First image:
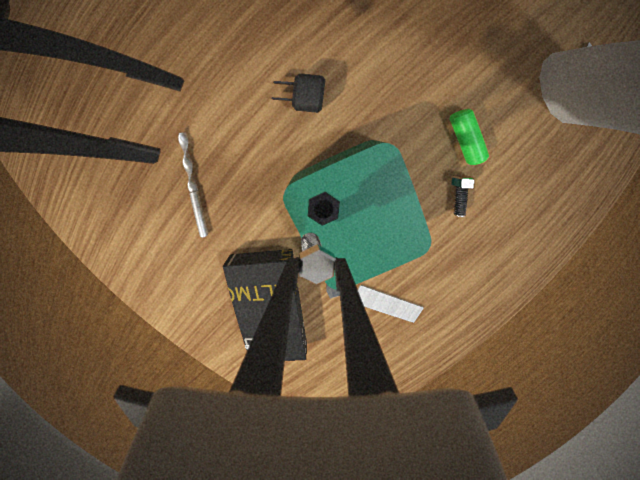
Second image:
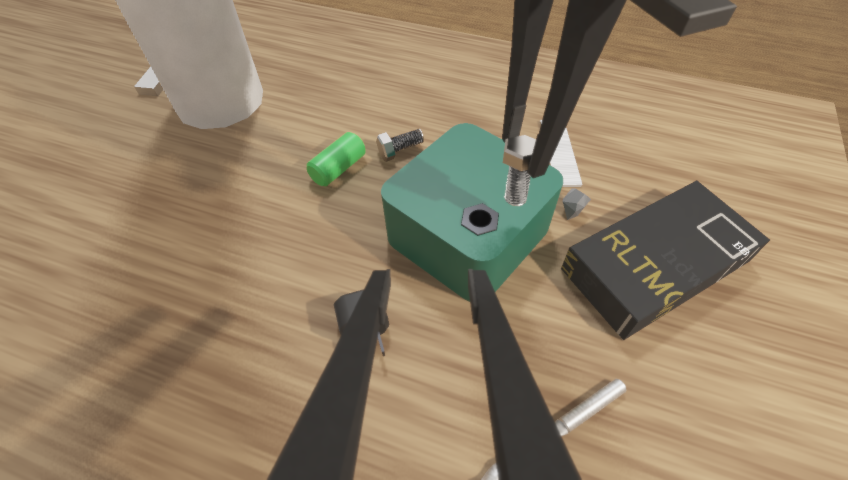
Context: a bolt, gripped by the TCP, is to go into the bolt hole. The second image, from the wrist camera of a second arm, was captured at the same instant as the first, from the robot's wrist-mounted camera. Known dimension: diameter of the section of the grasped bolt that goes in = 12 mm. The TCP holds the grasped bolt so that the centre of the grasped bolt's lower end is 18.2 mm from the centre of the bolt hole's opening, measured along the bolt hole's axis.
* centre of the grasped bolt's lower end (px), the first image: (309, 240)
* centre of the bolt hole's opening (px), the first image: (323, 209)
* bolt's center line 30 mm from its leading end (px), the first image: (316, 265)
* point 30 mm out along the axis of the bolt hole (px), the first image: (324, 223)
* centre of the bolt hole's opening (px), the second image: (480, 218)
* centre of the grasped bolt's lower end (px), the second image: (515, 199)
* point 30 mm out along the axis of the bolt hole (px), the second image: (484, 182)
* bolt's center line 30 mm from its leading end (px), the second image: (523, 152)
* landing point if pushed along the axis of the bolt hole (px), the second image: (511, 220)
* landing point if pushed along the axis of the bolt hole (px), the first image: (310, 230)

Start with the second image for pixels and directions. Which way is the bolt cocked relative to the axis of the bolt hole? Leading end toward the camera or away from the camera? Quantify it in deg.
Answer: toward, 10 deg

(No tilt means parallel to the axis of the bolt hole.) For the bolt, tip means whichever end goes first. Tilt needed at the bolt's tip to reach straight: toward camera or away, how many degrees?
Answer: Away, 10°

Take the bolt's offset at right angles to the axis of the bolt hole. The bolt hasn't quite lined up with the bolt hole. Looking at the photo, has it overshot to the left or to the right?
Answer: It has overshot to the right.

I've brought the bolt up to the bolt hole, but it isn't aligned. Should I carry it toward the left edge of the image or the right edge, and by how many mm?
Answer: The left edge, 17.5 mm
